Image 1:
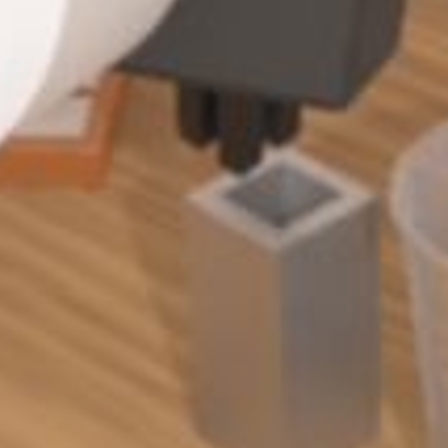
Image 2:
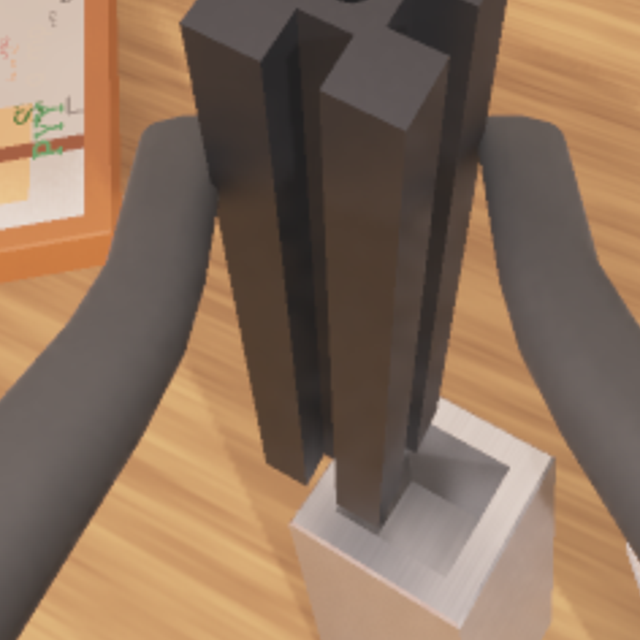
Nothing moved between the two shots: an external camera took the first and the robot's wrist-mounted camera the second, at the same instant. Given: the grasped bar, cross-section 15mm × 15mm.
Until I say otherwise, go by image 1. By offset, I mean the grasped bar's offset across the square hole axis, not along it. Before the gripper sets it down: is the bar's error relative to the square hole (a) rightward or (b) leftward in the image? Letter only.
b
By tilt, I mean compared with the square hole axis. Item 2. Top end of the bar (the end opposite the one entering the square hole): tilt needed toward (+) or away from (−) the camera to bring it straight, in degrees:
-13°
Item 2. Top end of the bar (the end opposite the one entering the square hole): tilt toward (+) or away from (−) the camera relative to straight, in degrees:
13°
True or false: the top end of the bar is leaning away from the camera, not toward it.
False
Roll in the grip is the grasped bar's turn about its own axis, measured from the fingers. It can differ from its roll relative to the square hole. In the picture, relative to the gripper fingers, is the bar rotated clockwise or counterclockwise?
It's rotated clockwise.
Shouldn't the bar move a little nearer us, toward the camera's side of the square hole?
Yes
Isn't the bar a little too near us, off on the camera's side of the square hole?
No
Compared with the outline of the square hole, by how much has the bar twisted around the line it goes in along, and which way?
Anticlockwise, 4°.
